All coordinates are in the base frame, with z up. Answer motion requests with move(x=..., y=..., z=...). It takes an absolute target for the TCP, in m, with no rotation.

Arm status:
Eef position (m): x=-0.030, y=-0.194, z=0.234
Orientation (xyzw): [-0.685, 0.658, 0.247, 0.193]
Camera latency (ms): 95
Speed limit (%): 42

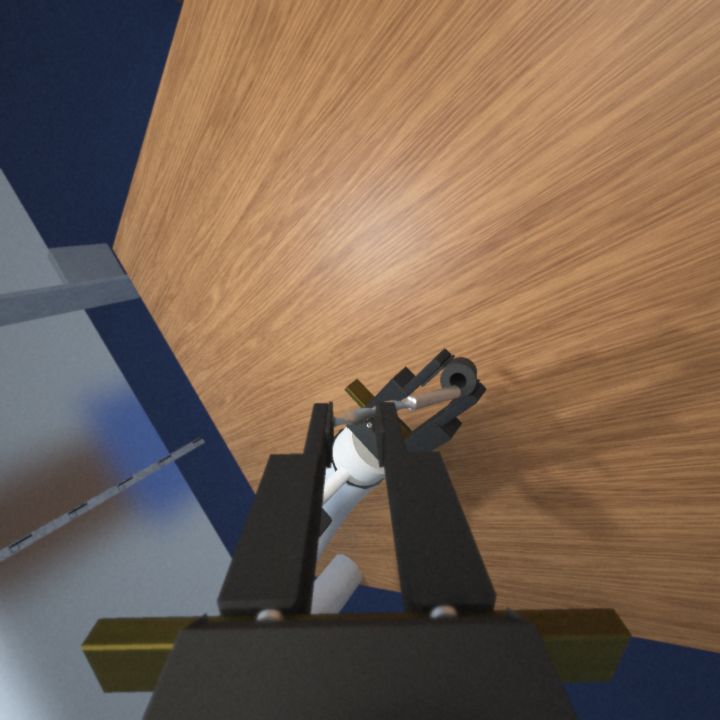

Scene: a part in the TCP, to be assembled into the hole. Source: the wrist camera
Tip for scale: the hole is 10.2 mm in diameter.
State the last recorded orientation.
[-0.685, 0.658, 0.247, 0.193]
